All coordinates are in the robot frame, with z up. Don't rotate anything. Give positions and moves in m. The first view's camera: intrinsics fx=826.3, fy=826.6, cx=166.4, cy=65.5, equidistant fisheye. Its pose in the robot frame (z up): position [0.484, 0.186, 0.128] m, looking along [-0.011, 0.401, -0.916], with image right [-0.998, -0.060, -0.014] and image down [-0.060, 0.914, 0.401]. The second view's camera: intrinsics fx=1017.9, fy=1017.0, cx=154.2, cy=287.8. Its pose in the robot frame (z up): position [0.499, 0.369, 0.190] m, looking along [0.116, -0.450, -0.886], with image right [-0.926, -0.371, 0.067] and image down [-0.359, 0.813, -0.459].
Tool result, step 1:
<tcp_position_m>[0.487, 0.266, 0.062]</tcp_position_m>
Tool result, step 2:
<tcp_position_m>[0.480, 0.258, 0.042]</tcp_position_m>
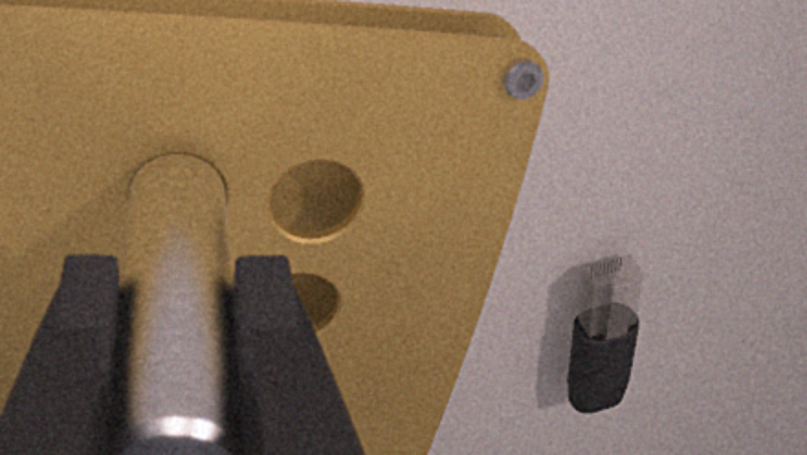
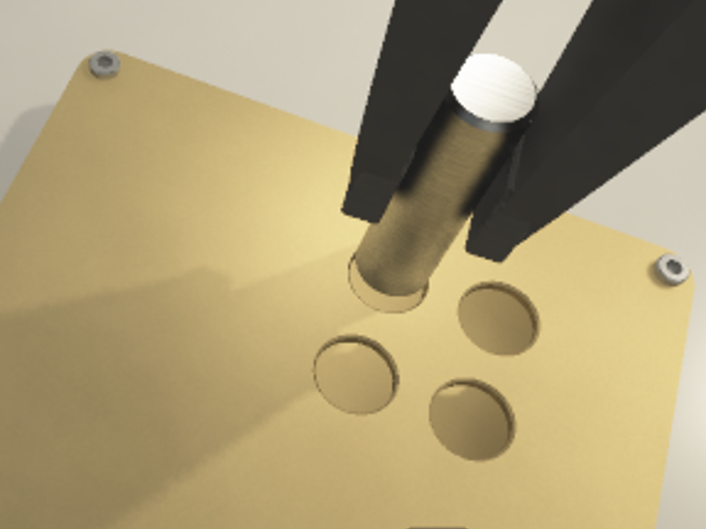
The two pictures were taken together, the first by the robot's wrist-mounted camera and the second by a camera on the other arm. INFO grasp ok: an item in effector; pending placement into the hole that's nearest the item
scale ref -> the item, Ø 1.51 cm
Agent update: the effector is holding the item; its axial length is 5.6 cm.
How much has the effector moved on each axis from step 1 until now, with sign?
[-0.007, -0.008, -0.020]
